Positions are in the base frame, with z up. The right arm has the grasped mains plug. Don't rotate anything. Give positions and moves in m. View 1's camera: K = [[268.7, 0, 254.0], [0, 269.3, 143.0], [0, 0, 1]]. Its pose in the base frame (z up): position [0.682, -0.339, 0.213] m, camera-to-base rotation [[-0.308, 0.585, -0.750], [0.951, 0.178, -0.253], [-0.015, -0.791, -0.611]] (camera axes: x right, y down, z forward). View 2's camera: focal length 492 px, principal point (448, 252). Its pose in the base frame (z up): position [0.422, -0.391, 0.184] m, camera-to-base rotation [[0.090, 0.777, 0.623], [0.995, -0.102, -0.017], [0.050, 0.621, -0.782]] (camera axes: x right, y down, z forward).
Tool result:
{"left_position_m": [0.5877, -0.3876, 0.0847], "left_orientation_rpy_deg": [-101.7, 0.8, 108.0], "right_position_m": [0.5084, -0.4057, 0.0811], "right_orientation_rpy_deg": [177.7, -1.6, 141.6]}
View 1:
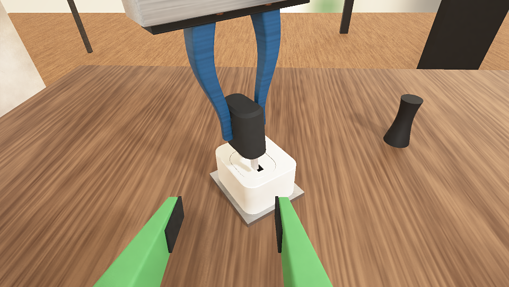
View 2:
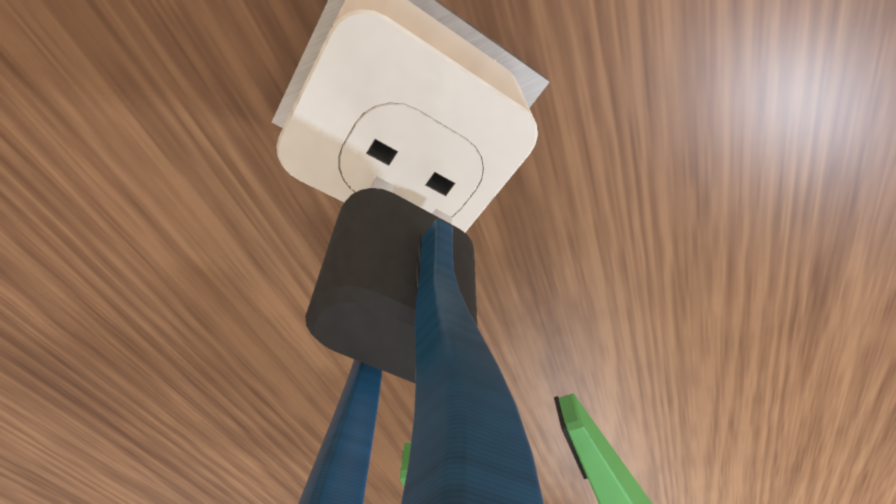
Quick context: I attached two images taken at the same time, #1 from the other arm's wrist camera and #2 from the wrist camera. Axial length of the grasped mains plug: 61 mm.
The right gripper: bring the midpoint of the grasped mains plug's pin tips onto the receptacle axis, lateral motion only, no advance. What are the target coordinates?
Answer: [0.5002, -0.4047, 0.0811]

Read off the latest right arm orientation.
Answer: [177.7, -1.6, 141.6]

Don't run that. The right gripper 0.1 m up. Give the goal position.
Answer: [0.5084, -0.4057, 0.1811]
